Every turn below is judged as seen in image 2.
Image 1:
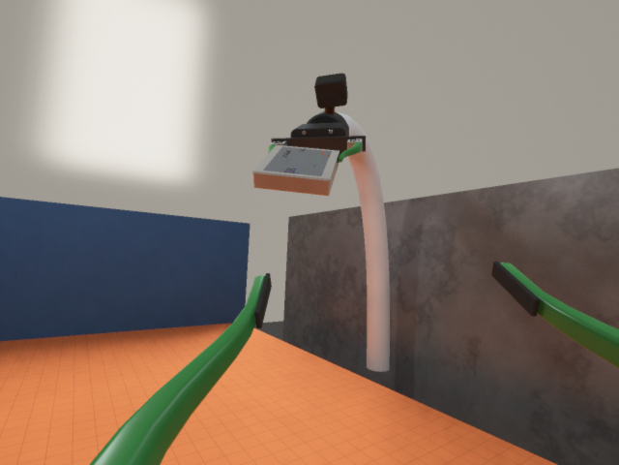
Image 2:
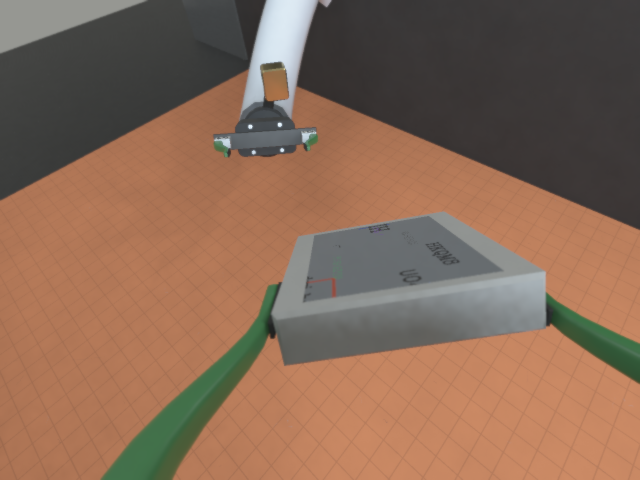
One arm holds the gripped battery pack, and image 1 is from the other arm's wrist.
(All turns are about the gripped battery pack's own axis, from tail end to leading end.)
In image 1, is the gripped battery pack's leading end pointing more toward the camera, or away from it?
toward
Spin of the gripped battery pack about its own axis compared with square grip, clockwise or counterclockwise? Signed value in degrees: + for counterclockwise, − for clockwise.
7
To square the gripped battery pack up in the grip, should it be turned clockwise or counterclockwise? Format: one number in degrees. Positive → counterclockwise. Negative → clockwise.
-7
